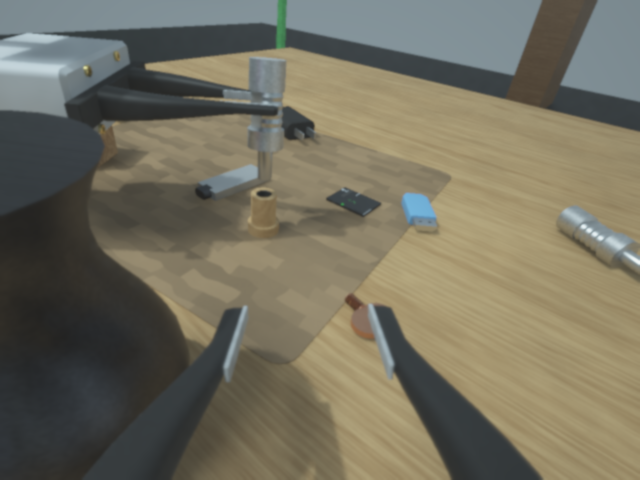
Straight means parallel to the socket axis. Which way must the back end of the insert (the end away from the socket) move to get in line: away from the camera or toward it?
Toward it

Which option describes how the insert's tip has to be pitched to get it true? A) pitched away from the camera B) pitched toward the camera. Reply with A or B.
A
